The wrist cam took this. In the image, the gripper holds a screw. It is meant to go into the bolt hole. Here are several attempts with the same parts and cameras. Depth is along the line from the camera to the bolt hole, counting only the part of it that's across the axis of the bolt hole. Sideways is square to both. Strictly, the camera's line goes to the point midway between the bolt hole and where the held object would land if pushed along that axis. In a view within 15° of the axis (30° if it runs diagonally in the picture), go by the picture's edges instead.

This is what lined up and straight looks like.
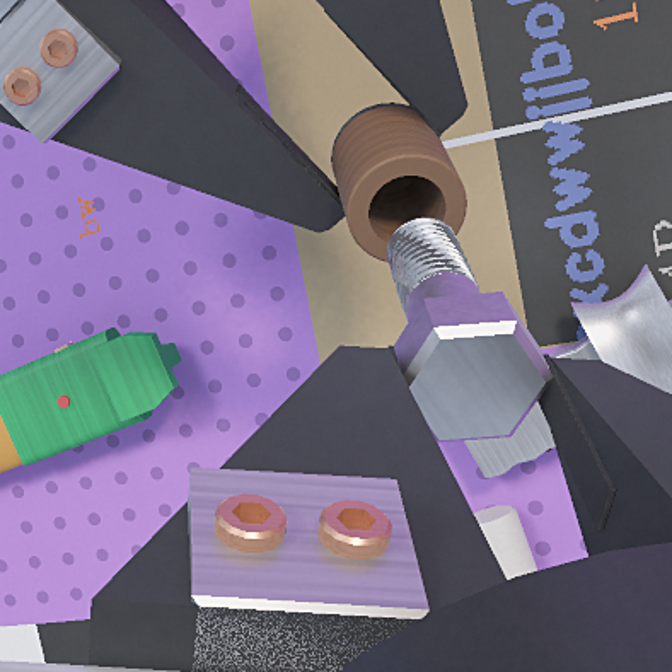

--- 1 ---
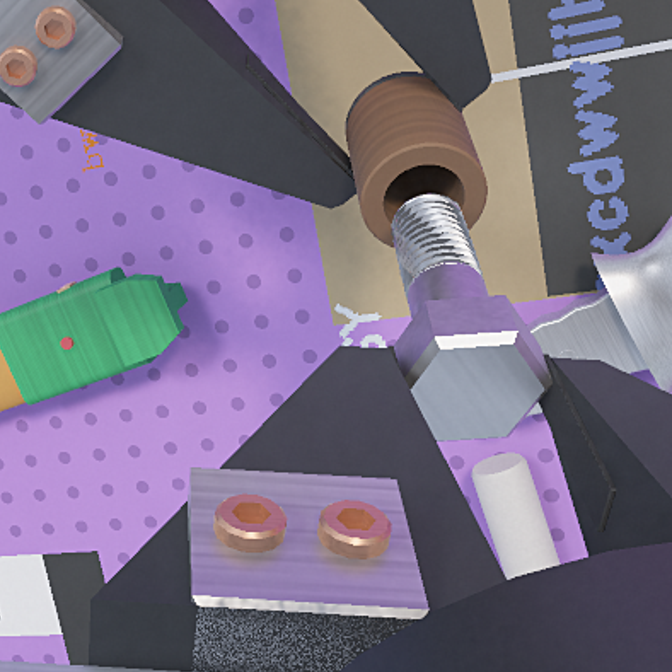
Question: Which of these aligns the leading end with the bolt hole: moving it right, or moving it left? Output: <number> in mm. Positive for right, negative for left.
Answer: 0
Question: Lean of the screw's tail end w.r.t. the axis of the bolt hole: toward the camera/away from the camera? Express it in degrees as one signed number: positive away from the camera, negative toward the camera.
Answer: 0
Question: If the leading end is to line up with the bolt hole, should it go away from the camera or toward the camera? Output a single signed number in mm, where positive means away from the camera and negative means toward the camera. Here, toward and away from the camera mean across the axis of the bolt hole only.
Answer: 0
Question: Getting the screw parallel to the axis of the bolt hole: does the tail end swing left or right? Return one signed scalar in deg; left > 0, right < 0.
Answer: 0
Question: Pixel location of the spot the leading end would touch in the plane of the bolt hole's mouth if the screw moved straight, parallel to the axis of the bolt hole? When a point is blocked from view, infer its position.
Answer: (420, 202)
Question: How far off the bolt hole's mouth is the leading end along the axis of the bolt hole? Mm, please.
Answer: 6 mm

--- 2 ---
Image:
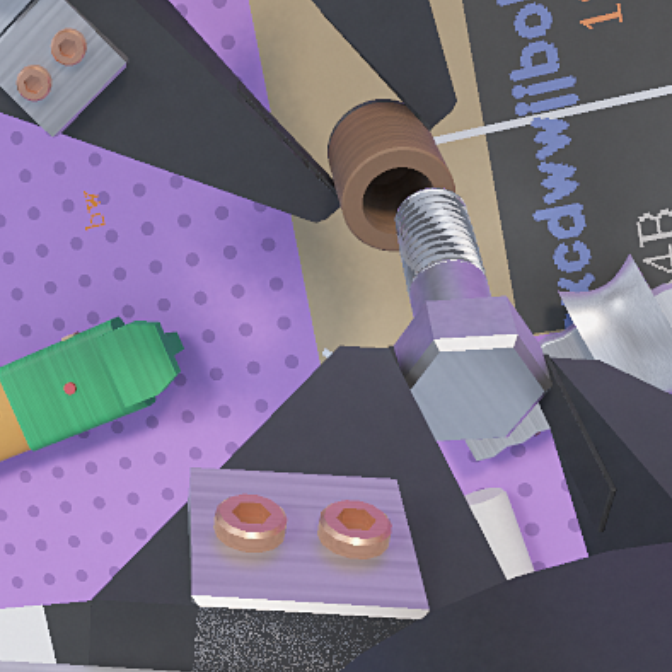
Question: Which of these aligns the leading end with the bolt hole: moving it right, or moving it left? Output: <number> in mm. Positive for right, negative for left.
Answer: -3
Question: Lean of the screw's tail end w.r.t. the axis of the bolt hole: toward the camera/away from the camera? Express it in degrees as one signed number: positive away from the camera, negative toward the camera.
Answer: 8
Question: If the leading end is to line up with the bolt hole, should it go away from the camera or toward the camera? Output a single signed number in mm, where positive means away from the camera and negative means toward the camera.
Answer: 7
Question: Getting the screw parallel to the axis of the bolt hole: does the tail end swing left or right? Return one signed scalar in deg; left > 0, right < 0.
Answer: -5
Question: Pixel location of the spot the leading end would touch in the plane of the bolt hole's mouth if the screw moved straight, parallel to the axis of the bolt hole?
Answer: (404, 153)
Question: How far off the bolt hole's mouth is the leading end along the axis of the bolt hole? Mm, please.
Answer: 24 mm

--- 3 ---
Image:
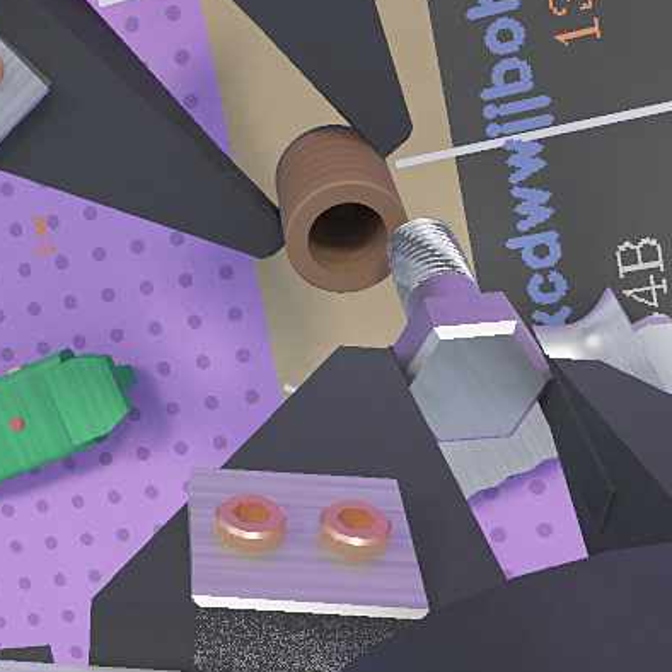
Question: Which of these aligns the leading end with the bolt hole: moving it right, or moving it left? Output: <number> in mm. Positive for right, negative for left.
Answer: -9
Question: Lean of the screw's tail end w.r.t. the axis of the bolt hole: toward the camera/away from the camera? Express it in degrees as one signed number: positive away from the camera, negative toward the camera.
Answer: 0
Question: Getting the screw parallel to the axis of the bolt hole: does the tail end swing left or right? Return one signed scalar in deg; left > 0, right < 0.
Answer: 0
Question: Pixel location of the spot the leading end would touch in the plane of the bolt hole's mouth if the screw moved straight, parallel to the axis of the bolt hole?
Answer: (416, 236)
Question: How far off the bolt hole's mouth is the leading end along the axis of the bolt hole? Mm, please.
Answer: 4 mm

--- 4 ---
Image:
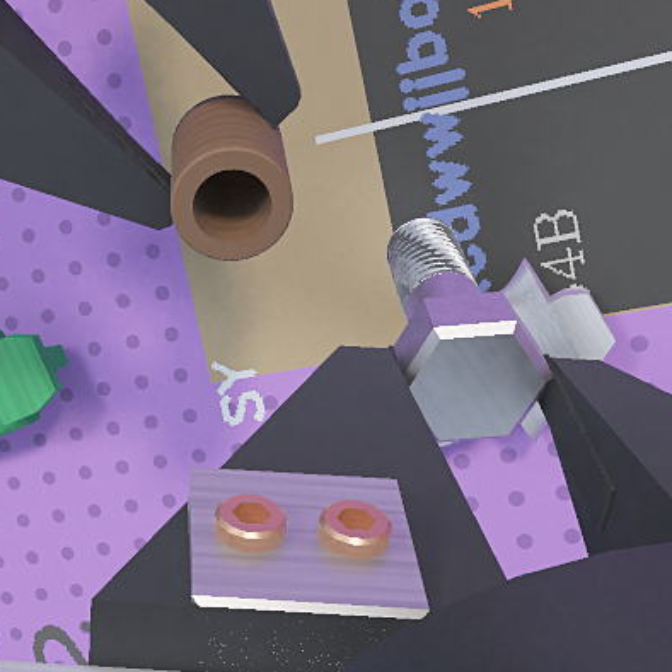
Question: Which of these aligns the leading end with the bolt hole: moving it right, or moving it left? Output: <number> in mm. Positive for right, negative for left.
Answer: -24
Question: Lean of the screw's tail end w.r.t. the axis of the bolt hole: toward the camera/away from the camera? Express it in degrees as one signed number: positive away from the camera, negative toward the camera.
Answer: 0
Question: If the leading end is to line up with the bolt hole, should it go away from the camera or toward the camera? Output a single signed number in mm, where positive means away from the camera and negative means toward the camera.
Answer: -11
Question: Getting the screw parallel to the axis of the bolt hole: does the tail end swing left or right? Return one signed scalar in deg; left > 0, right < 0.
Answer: 0
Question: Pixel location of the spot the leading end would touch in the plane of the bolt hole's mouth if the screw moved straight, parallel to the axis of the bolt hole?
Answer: (414, 230)
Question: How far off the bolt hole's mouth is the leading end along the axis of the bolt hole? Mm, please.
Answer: 6 mm

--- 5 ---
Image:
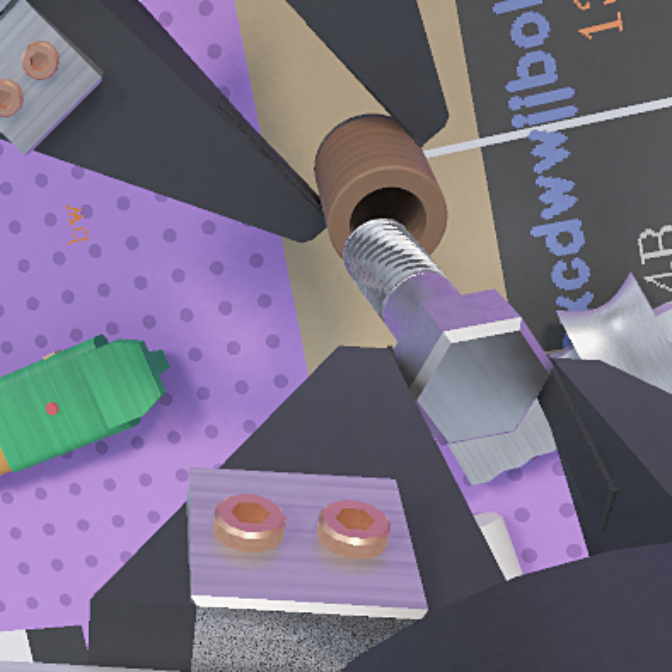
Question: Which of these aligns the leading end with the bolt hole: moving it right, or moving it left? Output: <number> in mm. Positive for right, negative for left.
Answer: 3
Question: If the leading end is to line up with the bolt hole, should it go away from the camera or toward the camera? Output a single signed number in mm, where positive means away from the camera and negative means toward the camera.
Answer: 3
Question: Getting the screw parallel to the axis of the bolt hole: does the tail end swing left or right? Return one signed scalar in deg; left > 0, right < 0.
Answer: 11
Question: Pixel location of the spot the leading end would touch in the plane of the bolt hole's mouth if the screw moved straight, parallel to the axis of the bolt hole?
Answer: (363, 211)
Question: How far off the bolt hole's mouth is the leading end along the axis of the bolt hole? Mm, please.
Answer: 13 mm

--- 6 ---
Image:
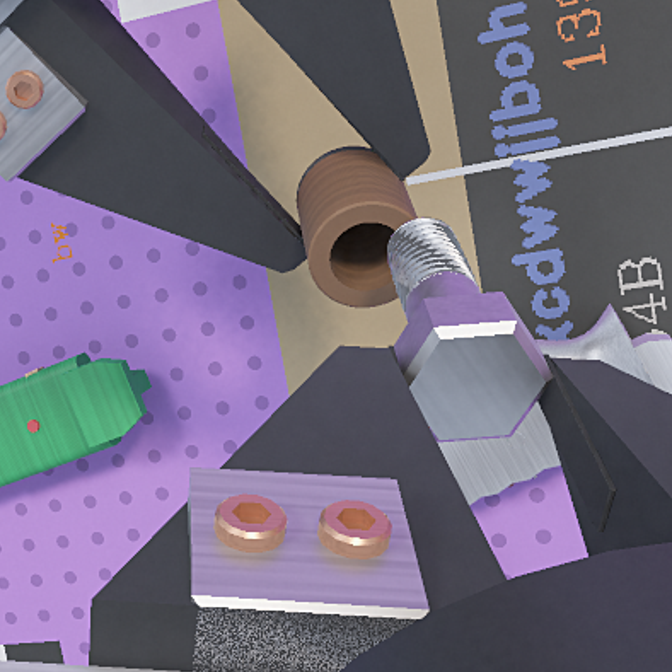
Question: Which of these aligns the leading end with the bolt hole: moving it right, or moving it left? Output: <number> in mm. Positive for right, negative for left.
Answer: -8
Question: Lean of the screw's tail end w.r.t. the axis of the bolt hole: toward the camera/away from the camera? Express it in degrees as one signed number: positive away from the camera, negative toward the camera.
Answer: 0
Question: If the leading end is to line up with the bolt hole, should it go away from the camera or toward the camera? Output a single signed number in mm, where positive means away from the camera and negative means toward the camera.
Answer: 4
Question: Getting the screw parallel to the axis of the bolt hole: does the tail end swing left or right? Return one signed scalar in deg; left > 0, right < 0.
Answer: 0
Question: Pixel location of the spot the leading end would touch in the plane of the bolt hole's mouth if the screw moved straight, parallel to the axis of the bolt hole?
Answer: (409, 217)
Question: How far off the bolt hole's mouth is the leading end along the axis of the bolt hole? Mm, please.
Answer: 11 mm

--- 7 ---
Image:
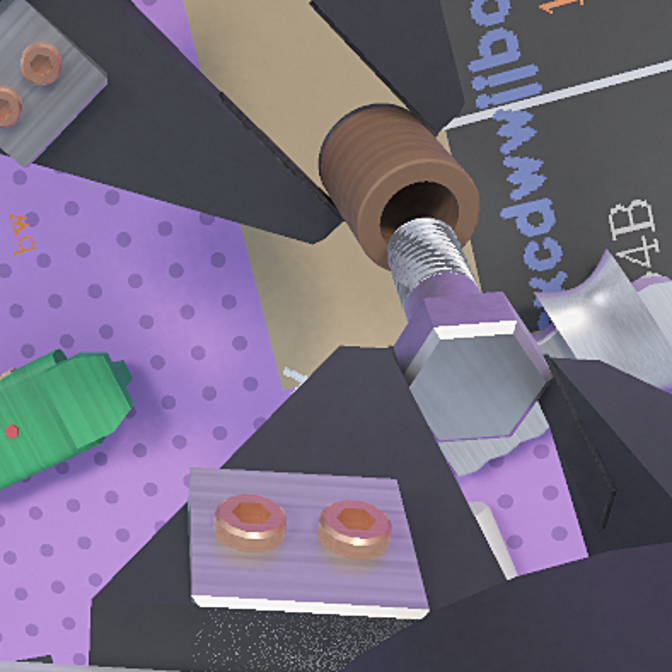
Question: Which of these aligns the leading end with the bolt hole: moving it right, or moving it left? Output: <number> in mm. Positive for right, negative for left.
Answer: 2
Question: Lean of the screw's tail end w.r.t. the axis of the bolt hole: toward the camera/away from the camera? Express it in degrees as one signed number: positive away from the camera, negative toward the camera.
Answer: -6
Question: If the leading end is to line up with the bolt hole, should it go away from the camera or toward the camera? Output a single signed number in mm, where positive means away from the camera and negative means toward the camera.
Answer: -2
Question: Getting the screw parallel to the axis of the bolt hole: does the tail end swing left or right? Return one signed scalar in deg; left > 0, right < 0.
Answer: -6
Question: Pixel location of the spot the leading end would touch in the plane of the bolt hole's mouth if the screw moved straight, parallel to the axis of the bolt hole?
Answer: (414, 238)
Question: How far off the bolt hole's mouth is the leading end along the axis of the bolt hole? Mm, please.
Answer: 3 mm
